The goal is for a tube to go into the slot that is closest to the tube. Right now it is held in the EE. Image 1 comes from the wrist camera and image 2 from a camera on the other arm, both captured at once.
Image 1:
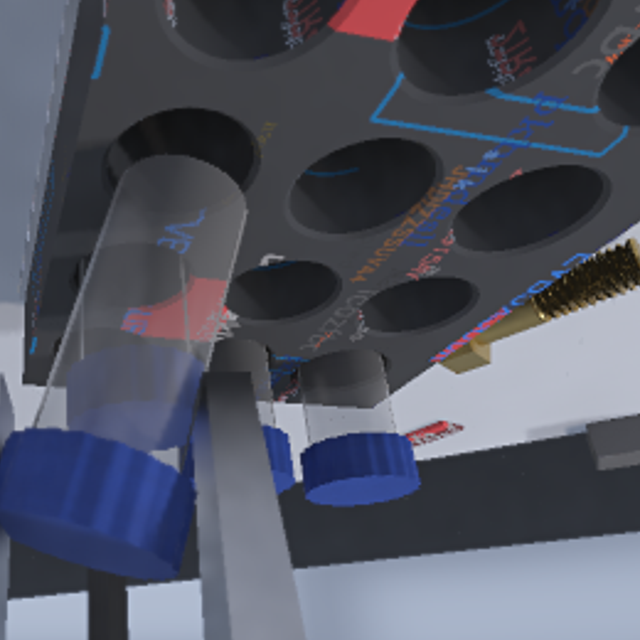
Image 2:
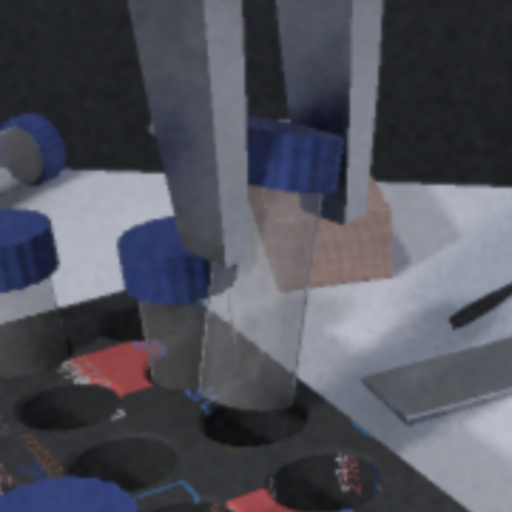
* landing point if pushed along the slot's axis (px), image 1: (180,180)
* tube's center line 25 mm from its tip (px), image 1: (149,308)
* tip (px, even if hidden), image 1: (182,200)
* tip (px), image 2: (245,398)
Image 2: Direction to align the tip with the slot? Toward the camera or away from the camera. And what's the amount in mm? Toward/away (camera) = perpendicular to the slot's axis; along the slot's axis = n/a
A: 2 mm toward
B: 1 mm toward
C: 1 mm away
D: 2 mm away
A
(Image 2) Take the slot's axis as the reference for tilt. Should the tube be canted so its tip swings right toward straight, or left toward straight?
Right
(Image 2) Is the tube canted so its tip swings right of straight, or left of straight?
Left
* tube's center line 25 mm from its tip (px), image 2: (257,305)
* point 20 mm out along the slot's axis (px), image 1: (187,257)
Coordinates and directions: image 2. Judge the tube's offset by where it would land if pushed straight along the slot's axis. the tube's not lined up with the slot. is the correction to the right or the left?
to the right
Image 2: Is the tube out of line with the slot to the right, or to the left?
left
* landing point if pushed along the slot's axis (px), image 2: (247,414)
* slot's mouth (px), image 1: (179,170)
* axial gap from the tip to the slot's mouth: 5 mm
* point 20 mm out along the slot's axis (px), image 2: (246,349)
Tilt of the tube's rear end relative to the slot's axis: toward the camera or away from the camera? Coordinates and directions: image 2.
away
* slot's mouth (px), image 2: (254,417)
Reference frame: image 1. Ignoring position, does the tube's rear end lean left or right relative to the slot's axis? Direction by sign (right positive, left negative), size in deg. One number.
-17
